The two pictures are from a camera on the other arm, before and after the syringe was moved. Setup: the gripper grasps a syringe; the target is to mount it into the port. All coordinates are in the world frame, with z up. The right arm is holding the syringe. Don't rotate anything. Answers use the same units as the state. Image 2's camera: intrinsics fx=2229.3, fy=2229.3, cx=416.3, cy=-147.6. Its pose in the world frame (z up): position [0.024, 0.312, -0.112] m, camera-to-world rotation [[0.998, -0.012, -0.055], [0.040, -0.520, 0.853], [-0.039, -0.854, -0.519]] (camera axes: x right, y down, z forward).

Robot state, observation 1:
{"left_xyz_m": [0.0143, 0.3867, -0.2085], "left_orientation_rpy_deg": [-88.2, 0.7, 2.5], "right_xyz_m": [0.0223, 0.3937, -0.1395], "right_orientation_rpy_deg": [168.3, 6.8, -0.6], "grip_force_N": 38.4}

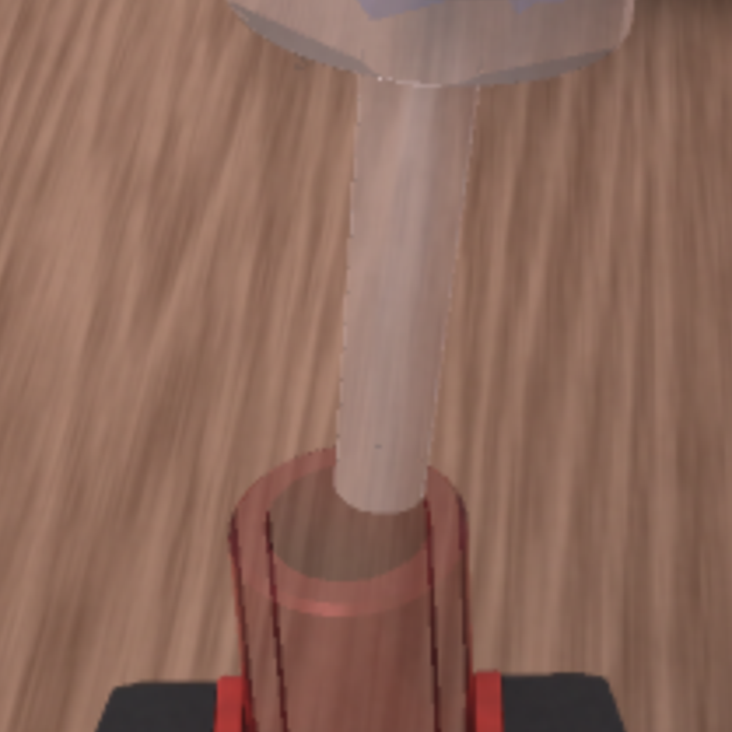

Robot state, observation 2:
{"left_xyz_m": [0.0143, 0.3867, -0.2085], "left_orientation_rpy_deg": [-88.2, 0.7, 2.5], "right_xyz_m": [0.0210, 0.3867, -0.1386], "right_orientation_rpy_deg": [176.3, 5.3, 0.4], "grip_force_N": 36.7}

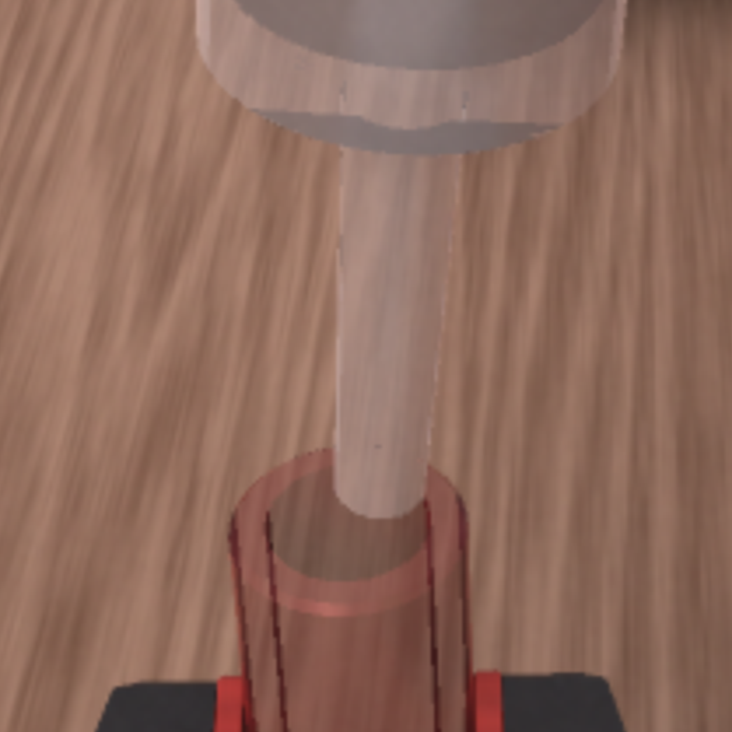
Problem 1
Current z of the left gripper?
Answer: -0.2085 m
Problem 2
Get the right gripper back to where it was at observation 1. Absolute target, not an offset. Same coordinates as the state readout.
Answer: [0.0223, 0.3937, -0.1395]
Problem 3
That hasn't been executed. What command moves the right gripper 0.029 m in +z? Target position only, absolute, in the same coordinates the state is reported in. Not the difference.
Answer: [0.0210, 0.3867, -0.1096]
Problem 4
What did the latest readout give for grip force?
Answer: 36.7 N
